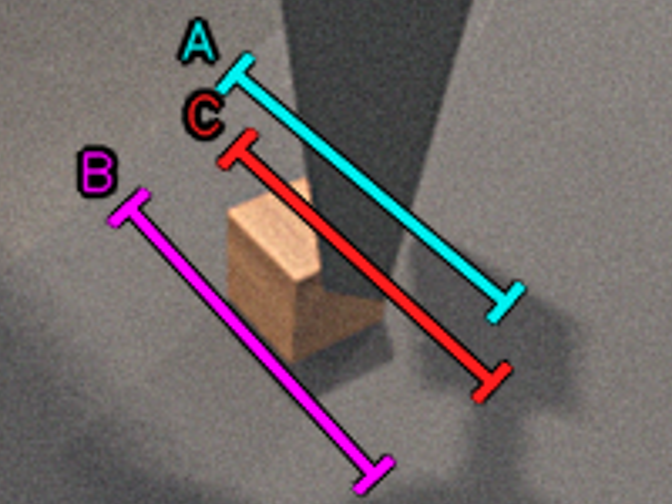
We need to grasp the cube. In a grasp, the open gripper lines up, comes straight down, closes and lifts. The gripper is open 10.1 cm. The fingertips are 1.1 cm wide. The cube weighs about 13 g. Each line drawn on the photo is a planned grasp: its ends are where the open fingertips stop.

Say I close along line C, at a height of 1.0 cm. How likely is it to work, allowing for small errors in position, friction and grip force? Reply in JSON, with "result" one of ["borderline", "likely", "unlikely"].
{"result": "likely"}
